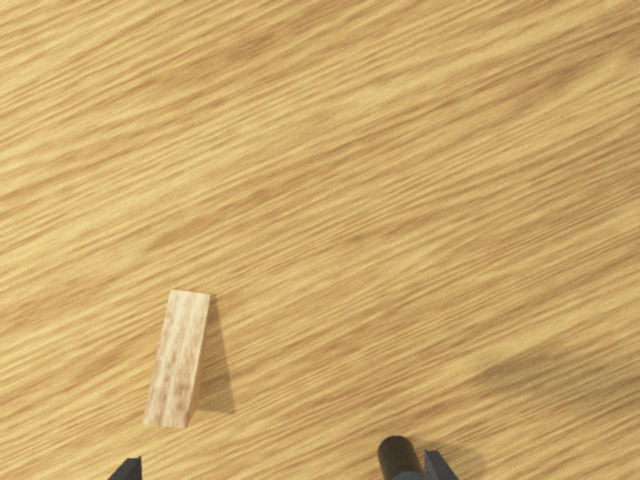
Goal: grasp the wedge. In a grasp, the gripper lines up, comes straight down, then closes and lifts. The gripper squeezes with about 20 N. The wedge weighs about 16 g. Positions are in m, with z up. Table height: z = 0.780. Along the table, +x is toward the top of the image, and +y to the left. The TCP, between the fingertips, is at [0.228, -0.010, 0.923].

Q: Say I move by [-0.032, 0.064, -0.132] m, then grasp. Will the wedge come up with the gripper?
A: Yes

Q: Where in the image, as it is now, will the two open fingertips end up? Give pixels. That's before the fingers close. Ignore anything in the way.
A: [111, 407] and [261, 404]

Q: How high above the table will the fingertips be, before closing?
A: 0.011 m

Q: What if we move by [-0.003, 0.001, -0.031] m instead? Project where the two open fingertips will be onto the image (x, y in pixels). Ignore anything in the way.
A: [170, 444] and [403, 439]
